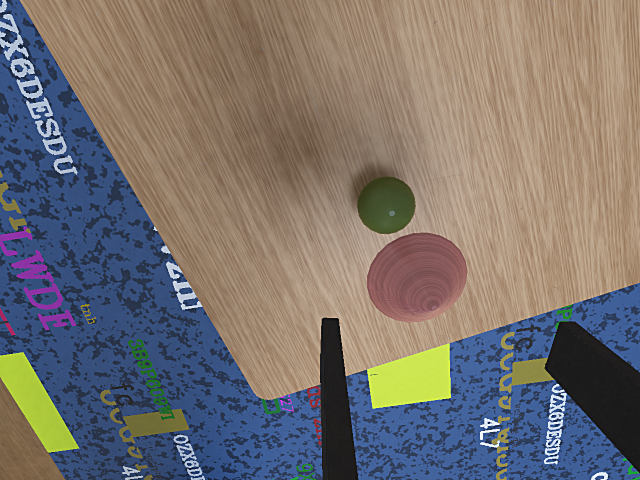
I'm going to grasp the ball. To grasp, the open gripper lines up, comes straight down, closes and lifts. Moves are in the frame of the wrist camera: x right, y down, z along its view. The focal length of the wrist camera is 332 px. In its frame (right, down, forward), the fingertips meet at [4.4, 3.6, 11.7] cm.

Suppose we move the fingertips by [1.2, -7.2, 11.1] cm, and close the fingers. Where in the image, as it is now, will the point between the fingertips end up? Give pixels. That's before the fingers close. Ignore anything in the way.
[400, 187]

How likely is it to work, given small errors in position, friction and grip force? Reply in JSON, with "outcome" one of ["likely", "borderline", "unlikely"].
{"outcome": "likely"}
